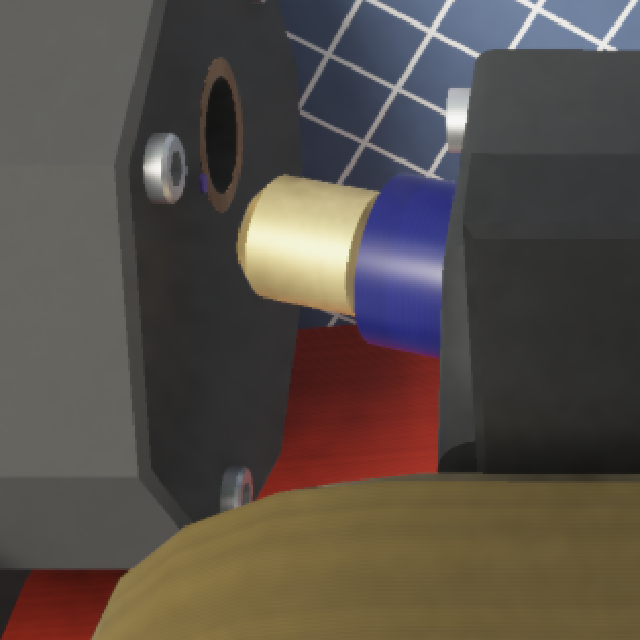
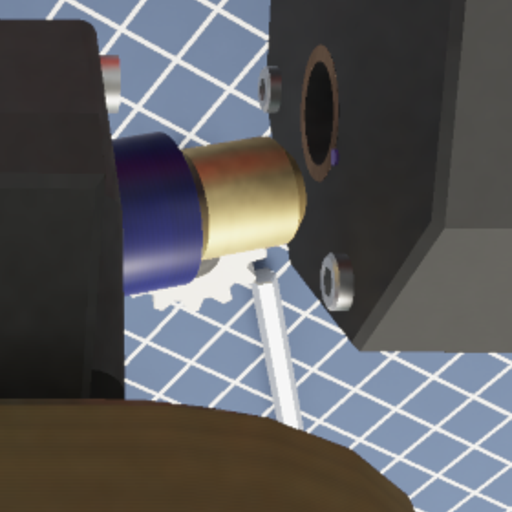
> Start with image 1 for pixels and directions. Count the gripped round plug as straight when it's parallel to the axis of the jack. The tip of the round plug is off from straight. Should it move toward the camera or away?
toward

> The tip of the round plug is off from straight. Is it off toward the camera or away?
away

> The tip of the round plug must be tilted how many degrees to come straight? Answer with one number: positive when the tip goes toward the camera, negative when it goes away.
+13°

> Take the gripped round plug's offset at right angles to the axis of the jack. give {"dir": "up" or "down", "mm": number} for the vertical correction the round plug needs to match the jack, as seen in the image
{"dir": "up", "mm": 10.1}

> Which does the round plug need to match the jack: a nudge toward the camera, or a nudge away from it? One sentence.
It needs a nudge away from the camera.

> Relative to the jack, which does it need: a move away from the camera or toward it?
away

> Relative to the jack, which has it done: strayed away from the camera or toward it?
toward

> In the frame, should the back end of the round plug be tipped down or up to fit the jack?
up

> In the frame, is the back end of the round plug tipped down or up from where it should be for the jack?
down

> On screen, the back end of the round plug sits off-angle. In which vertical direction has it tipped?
Down
